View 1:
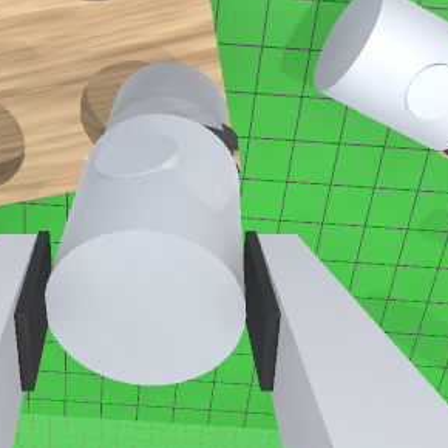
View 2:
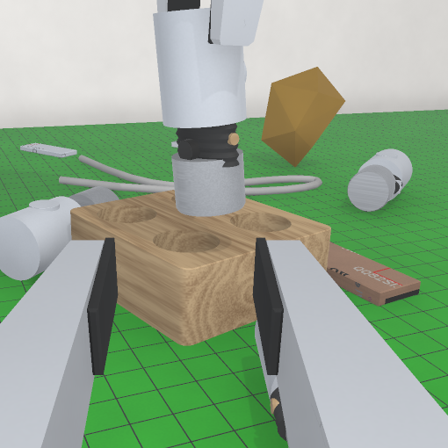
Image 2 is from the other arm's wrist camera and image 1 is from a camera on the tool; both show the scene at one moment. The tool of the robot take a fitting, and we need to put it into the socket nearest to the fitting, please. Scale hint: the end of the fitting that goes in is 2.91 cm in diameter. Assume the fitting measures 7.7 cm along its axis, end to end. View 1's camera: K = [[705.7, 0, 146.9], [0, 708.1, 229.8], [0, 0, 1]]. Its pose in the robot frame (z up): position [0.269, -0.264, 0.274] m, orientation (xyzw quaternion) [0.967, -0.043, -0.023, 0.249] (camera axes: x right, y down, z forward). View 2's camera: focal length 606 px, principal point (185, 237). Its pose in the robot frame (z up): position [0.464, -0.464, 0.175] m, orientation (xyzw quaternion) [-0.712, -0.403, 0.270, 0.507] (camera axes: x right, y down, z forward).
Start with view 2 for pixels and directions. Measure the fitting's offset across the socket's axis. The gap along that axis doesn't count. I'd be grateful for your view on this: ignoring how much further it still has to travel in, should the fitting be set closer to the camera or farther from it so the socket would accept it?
farther
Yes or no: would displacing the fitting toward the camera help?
No
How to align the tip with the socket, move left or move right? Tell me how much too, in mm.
10.0 mm left
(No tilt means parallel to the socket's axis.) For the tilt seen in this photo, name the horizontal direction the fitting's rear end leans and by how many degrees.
Left, 6°
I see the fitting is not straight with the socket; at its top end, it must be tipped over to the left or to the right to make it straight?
It must be tipped to the right.
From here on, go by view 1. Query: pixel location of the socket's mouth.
(132, 112)
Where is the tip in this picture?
(169, 114)
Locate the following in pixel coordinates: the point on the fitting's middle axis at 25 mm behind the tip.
(163, 161)
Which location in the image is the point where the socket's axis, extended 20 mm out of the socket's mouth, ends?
(128, 138)
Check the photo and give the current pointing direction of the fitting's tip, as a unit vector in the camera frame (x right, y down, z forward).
[0.08, -0.56, 0.83]
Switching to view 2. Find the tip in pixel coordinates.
(210, 206)
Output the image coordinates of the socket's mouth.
(186, 240)
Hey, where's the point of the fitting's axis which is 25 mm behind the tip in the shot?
(206, 147)
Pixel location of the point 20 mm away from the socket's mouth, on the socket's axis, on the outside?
(187, 196)
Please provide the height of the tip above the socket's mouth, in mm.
17.8
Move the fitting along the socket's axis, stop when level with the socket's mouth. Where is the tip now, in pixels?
(209, 246)
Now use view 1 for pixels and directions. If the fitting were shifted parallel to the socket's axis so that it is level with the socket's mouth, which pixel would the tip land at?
(169, 92)
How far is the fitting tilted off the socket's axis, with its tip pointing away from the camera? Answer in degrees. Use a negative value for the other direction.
-5
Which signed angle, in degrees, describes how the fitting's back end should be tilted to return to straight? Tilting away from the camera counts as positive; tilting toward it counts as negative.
-5°
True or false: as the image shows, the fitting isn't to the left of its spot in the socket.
True
